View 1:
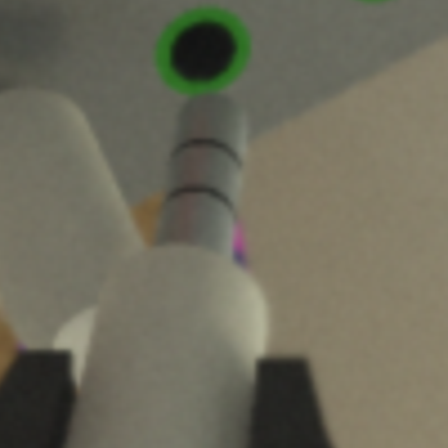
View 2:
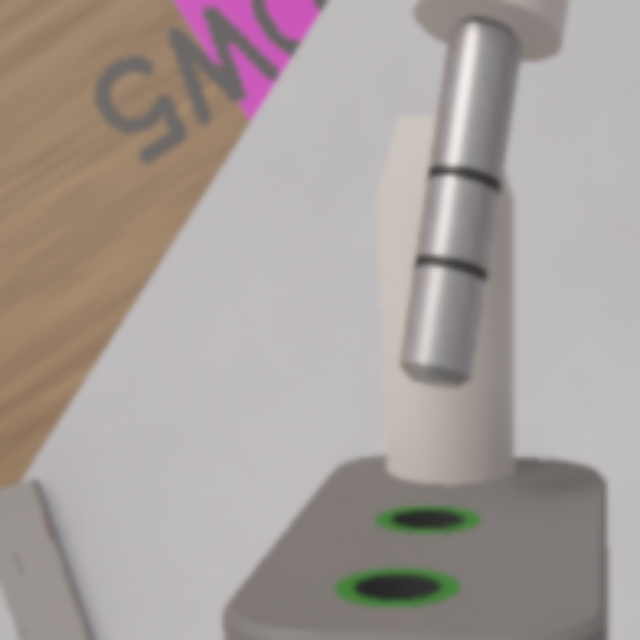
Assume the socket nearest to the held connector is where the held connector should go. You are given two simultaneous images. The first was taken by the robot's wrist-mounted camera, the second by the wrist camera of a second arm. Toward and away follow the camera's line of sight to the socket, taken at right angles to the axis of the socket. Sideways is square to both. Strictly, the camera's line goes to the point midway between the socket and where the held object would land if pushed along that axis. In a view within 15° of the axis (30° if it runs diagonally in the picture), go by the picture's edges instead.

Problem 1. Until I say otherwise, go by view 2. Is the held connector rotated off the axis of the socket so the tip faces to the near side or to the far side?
Near side
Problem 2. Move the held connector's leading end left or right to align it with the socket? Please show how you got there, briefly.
Tip at [433, 382], socket at [428, 519]
Gap along the axis ≈ 11.6 mm
Pushed straight in, it lands at [436, 512]
Its miss has a component of 8.5 px right
Scale that way ≈ 11.27 px/mm
Offset = 8.5 / 11.27 = 0.8 mm
Answer: Left
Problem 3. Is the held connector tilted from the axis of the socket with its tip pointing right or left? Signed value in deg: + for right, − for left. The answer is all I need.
-10
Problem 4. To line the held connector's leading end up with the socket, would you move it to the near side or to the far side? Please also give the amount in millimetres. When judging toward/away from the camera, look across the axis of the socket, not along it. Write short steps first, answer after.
View 2: tip at [433, 382], socket at [428, 519]
View 1: tip at [213, 118], socket at [203, 51]
Let g be the gap along the axis, d the offset away from view 2's camera, and s the offset to the right in view 2
s ≈ 0.8 mm
In view 2 it looks 11.8 mm out along the axis: 0.96 g + 0.27 d = 11.8
In view 1 it looks -2.3 mm across the axis (right is positive): -1.0 d - 0.06 s = -2.3
Solving: g = 11.7 mm, d = 2.3 mm
Answer: 2.3 mm to the near side
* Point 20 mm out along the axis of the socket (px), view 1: [266, 155]
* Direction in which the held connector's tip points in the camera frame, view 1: [-0.01, -0.57, 0.82]
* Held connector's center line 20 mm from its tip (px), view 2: [469, 148]
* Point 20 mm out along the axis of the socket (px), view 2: [422, 284]
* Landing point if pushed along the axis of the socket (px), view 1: [179, 59]
